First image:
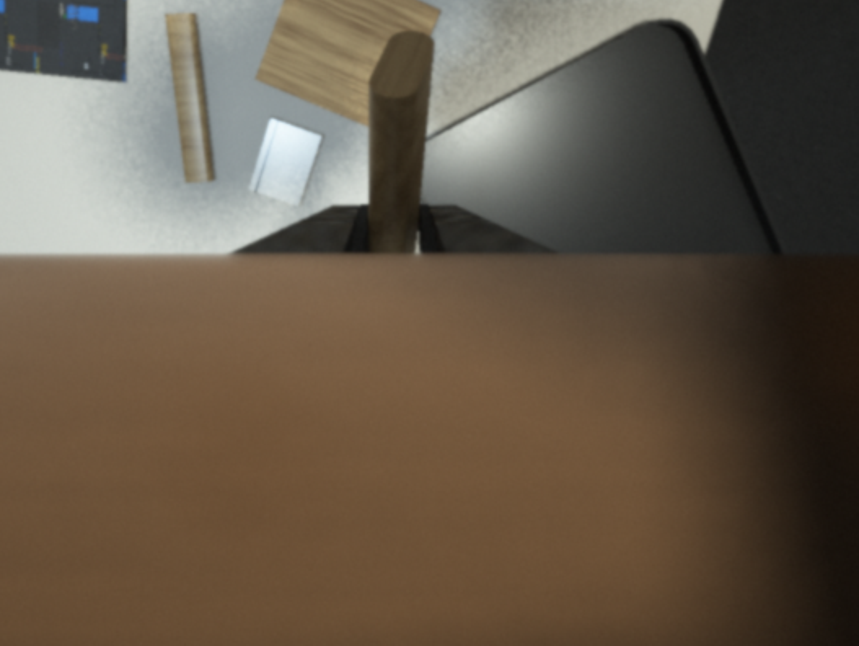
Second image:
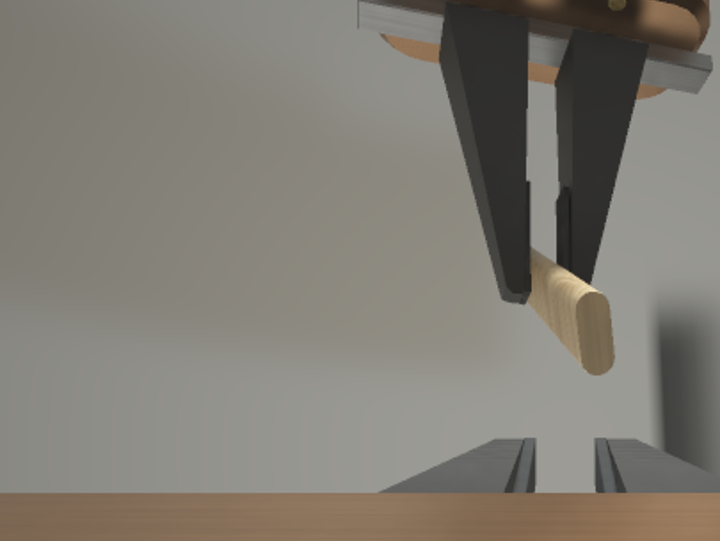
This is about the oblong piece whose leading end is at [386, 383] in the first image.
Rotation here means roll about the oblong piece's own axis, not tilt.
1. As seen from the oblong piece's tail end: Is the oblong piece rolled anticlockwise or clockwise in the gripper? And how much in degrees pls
15.1° clockwise
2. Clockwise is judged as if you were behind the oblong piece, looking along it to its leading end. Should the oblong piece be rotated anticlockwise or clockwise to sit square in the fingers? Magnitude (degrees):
15.1° anticlockwise
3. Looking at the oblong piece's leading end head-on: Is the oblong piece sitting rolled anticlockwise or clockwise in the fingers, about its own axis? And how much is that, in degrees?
15.1° anticlockwise
